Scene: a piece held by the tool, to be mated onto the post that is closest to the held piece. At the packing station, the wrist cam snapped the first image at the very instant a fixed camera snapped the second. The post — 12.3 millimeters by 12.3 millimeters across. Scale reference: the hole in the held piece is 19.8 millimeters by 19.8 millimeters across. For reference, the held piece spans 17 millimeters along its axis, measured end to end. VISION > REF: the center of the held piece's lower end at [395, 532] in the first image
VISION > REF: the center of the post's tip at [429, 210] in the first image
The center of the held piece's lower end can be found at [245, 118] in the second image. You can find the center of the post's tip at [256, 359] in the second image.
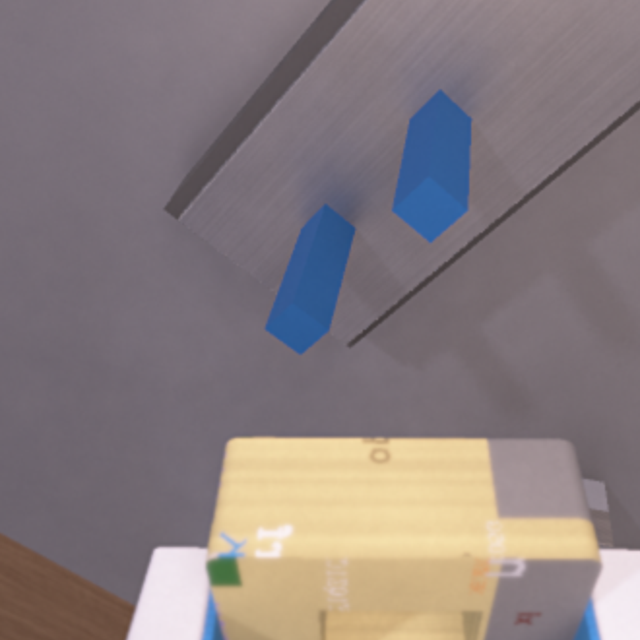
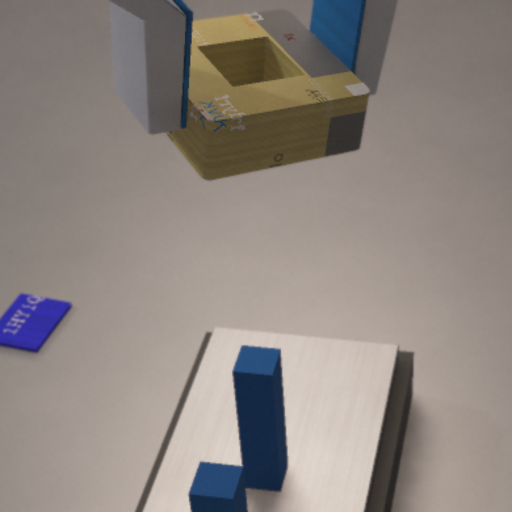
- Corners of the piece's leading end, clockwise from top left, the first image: [223, 436], [577, 437], [526, 606], [255, 605]
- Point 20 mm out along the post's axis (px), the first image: [423, 258]
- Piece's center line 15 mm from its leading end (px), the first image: [397, 635]
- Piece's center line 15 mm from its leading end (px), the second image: [250, 66]
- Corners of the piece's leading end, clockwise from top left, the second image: [128, 88], [280, 64], [363, 150], [204, 182]
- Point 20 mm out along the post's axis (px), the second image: [252, 308]
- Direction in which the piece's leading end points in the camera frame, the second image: [-0.16, 0.74, 0.66]
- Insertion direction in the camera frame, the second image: [0.00, 0.76, 0.66]
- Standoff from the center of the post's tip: 85 mm
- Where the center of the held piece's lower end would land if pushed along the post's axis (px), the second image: [264, 368]
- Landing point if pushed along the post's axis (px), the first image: [429, 228]

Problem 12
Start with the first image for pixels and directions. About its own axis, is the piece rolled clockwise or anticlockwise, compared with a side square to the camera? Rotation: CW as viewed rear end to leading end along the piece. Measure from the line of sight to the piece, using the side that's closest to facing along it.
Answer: Clockwise

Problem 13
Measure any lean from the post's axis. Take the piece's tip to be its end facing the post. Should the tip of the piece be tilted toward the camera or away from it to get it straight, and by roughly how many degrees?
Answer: Away from the camera, 5°

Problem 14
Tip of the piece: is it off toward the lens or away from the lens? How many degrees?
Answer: Toward the lens, 5°

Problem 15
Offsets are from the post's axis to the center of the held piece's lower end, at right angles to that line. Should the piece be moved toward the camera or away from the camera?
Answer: toward the camera

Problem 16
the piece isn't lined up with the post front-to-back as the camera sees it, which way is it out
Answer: back, away from the camera

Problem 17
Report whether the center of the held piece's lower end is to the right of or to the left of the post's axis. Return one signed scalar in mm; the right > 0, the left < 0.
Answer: 1

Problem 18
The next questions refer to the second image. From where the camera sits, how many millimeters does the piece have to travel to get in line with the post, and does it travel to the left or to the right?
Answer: 2 mm, to the left
